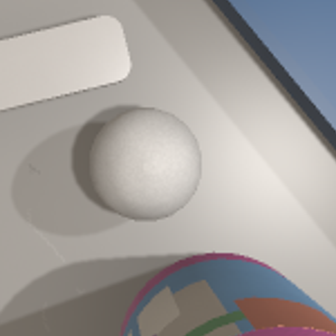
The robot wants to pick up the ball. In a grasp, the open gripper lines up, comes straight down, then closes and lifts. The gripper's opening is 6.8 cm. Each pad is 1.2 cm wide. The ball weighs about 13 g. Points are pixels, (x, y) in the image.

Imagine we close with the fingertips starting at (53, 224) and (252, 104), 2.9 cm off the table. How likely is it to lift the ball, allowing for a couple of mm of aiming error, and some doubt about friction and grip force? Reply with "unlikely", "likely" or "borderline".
unlikely
